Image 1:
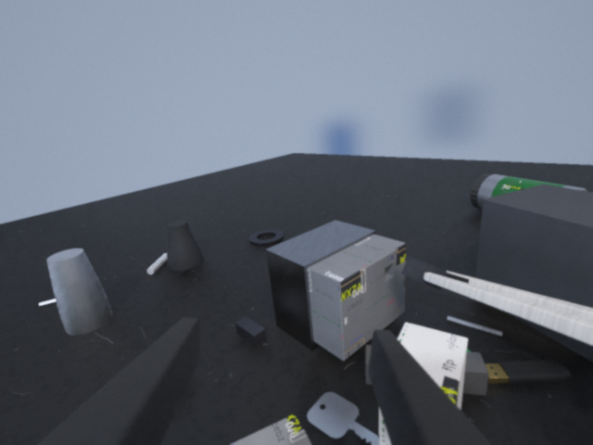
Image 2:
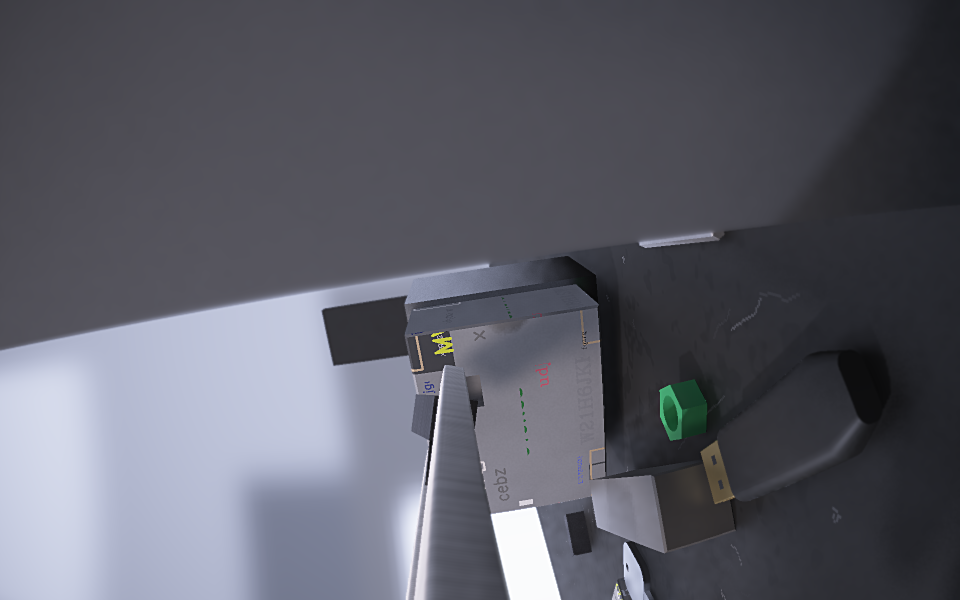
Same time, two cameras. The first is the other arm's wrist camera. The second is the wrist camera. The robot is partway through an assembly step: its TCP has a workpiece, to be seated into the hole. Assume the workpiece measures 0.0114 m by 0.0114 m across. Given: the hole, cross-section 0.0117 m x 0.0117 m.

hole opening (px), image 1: [389, 272]
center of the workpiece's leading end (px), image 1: [404, 264]
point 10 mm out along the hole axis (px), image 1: [401, 276]
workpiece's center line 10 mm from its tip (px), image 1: [418, 270]
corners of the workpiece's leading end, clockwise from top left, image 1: [408, 255], [407, 258], [401, 273], [402, 270]
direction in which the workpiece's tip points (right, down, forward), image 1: [-0.88, -0.35, 0.32]
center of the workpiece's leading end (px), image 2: [431, 415]
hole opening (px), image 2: [464, 393]
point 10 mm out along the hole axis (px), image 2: [465, 407]
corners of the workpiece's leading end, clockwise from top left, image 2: [415, 394], [452, 399], [447, 435], [411, 431]
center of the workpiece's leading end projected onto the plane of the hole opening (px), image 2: [433, 396]
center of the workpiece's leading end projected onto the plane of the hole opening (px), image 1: [389, 259]
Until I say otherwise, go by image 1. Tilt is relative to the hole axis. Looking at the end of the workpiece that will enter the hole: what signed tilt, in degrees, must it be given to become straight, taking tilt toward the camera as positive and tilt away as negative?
-28.5°
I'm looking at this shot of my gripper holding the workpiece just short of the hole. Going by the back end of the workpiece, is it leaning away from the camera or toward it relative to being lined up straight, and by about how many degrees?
Away from the camera, 28.5°
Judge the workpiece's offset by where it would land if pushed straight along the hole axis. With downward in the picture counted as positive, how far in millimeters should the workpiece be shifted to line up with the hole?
+8.9 mm
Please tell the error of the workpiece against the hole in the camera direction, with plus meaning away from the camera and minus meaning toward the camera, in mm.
-5.3 mm
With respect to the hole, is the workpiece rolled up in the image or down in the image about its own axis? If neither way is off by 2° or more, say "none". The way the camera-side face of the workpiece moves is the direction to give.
up
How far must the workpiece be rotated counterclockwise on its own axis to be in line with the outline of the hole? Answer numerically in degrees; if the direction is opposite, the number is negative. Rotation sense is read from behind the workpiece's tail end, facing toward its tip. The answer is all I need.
20.0
